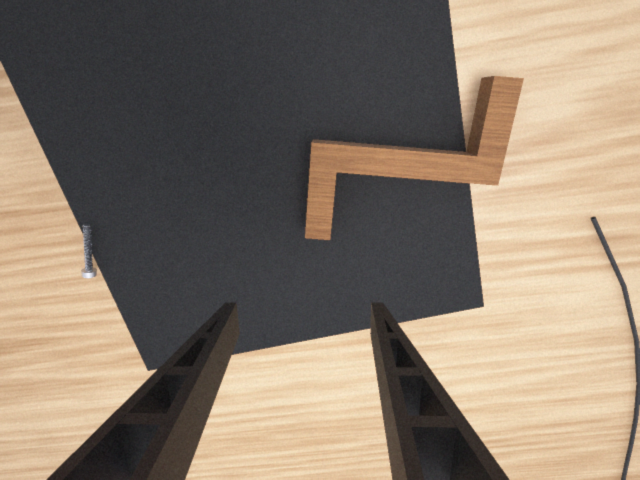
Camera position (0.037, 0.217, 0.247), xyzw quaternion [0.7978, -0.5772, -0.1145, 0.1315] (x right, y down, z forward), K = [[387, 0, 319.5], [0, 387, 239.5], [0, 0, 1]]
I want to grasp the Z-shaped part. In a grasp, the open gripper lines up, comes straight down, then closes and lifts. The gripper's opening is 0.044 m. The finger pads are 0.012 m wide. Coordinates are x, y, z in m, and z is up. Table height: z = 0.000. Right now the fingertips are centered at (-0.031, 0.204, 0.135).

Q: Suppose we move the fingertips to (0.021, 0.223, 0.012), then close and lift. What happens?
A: The fingers miss it, and close on air.
